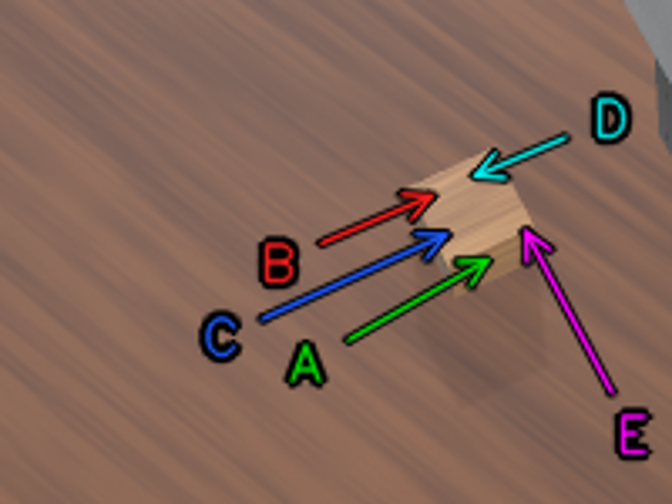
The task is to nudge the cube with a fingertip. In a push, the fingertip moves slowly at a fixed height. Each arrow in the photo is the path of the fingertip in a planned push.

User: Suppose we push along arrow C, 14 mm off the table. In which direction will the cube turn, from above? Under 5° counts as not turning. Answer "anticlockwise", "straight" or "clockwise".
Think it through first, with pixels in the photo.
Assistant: The push goes from (262, 318) to (445, 235).
In the photo, it goes mostly right.
The center of mass is at (473, 223).
The push's line passes through the center of mass.
Pushing right, through the center of mass, slides it with almost no turn.
Answer: straight
